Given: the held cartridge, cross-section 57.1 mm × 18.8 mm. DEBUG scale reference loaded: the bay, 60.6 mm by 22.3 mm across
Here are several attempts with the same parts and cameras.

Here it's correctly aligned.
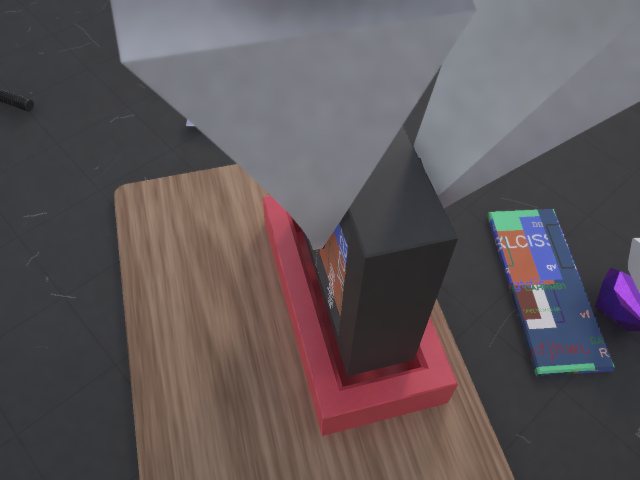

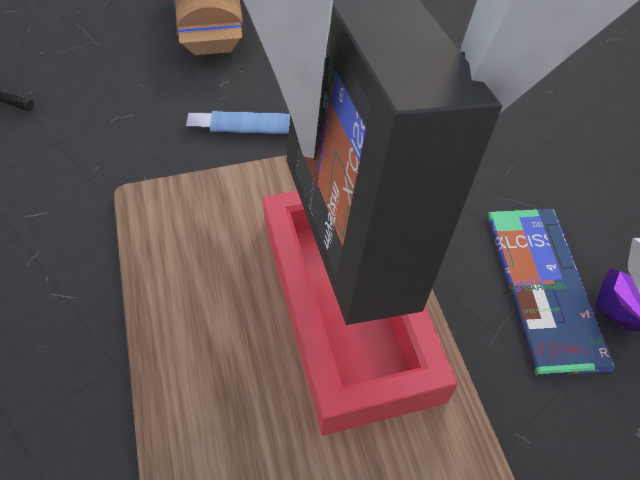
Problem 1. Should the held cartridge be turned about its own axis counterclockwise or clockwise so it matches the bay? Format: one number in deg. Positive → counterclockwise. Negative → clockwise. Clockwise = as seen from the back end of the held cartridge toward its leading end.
0
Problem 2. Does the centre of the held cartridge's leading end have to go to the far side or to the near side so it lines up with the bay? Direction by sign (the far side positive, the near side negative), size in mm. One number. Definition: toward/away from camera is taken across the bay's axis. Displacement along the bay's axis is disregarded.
1.1
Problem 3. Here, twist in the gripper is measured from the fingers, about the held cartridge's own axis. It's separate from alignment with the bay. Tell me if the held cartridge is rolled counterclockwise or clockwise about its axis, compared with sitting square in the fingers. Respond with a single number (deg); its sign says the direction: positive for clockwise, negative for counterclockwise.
-21
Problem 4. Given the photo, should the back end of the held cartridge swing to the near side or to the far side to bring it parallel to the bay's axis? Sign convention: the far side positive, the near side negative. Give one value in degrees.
-8
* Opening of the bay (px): [350, 280]
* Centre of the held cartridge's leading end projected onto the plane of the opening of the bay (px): [342, 283]

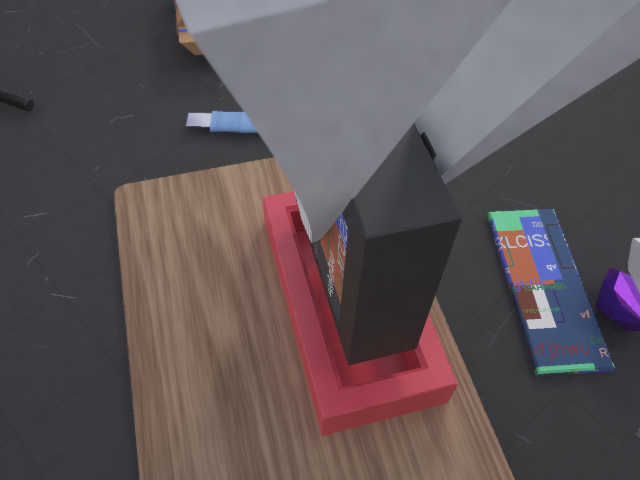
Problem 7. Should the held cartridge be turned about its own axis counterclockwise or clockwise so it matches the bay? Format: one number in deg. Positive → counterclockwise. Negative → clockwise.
0
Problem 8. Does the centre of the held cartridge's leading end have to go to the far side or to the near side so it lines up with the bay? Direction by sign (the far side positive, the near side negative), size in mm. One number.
-0.7
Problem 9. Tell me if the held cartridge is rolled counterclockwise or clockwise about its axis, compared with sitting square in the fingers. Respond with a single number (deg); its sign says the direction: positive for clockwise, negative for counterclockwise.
9
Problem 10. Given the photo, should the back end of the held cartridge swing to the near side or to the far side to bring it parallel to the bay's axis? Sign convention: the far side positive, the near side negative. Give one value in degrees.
0
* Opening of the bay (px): [350, 280]
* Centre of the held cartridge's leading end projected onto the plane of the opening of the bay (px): [349, 278]

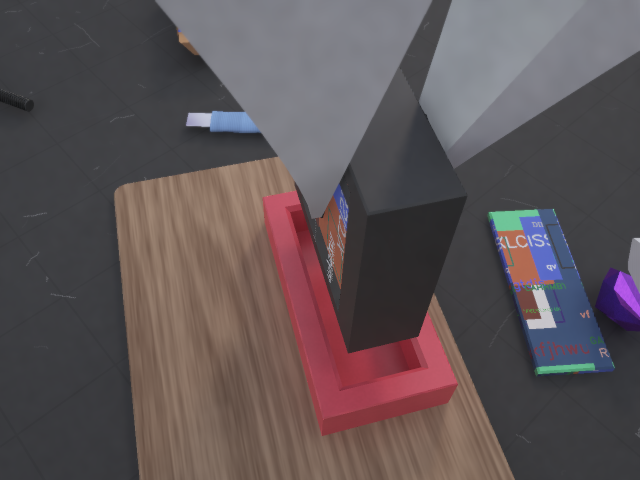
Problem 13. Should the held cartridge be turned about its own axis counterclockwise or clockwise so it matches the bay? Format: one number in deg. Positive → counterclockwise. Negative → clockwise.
0
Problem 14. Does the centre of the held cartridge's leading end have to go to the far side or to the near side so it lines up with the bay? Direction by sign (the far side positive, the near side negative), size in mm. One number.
-1.3
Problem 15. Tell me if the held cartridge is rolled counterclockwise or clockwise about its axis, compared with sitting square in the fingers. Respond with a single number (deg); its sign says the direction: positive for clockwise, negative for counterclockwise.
0
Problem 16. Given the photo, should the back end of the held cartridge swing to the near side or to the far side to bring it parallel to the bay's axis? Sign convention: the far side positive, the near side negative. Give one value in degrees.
0
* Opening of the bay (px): [350, 280]
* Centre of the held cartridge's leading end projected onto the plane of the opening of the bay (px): [348, 276]

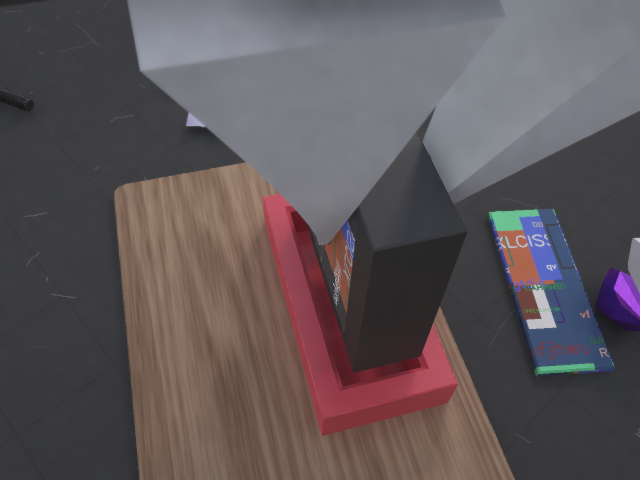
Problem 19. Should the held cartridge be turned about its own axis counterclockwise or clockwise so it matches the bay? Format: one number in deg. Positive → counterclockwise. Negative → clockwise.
0
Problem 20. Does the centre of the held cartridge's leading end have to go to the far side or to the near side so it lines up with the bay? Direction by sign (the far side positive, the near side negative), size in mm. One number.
-0.4
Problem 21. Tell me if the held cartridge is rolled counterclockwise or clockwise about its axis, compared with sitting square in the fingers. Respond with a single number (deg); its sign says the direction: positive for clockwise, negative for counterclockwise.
0
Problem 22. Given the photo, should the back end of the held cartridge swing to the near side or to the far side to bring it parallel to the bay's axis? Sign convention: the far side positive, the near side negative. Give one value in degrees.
0
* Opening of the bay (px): [350, 280]
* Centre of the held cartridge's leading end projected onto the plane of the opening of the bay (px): [355, 280]

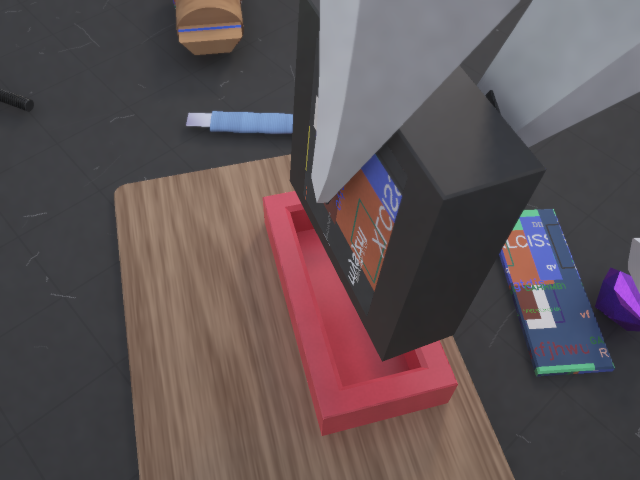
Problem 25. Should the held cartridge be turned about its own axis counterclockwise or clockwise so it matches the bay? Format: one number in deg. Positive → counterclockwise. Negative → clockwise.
-8
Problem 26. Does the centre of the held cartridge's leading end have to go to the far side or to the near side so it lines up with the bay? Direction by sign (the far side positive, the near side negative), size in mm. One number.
6.6
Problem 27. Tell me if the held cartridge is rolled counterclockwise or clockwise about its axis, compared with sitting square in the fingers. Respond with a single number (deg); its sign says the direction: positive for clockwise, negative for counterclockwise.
-8
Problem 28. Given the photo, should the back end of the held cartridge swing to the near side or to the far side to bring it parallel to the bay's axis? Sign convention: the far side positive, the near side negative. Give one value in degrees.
-1
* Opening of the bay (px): [350, 280]
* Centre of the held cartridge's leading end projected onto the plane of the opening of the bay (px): [357, 301]

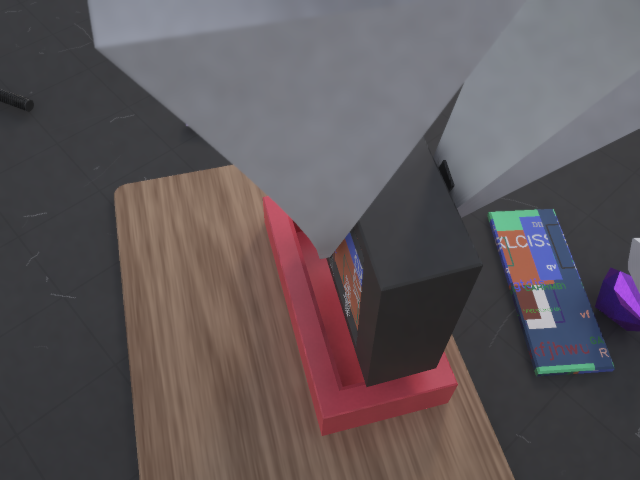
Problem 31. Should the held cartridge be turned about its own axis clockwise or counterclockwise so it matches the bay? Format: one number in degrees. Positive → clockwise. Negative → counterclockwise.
0
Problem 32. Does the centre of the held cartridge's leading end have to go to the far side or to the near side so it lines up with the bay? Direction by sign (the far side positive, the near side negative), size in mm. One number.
4.0
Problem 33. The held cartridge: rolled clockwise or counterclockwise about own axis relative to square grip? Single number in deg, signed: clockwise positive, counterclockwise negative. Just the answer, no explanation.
0
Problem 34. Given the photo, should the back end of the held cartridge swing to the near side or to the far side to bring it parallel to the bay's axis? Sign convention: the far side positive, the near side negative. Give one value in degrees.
5
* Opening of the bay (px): [350, 280]
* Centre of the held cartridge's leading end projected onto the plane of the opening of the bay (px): [366, 295]

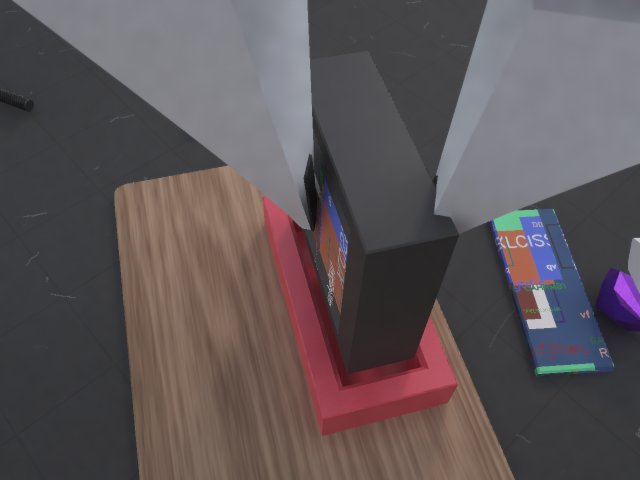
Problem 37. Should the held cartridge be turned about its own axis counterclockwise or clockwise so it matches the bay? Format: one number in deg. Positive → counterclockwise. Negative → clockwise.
0
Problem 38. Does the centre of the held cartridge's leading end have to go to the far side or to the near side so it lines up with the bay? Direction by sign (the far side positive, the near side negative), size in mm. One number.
-0.1
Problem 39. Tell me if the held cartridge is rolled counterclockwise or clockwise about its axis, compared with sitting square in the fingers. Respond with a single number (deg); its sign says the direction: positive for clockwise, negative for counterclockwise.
-27
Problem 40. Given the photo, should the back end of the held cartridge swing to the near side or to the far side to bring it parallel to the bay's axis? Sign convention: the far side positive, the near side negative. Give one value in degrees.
0
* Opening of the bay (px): [350, 280]
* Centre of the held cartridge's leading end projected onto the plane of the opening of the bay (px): [350, 280]
